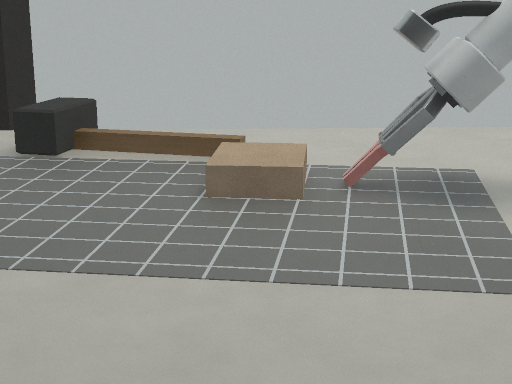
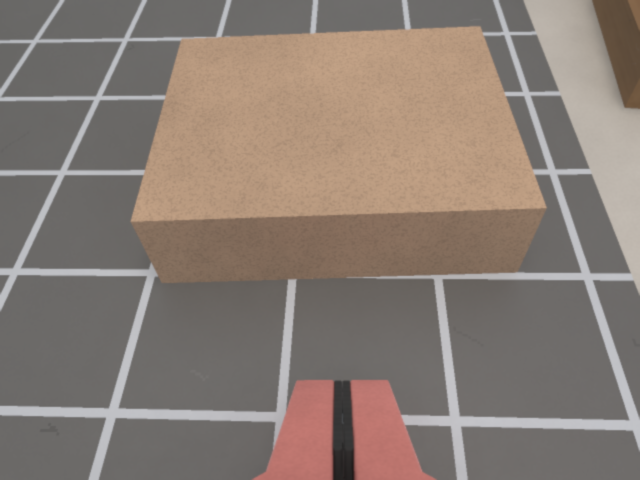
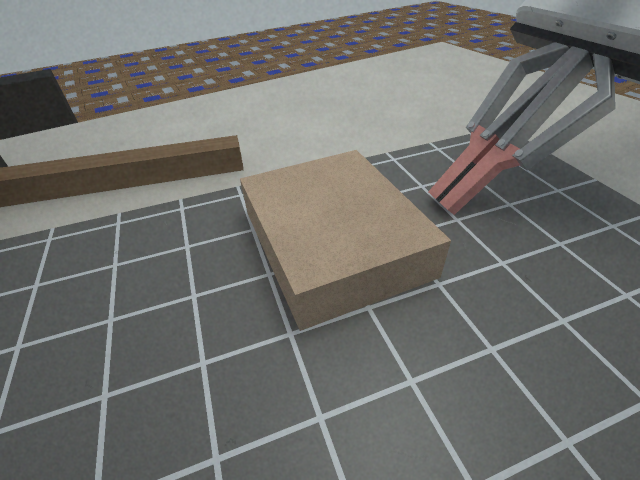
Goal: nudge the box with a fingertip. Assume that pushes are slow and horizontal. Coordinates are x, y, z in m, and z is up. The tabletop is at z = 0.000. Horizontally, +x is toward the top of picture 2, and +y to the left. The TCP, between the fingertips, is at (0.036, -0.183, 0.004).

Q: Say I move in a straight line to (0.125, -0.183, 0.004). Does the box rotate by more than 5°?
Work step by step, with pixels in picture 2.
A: The push goes from (342, 399) to (334, 157).
In picture 2, it goes mostly up.
The center of mass is at (333, 144). Projected to the push's height, it's at (334, 167).
The push's line passes through the center of mass.
Pushing up, through the center of mass, slides it with almost no turn.
Answer: No
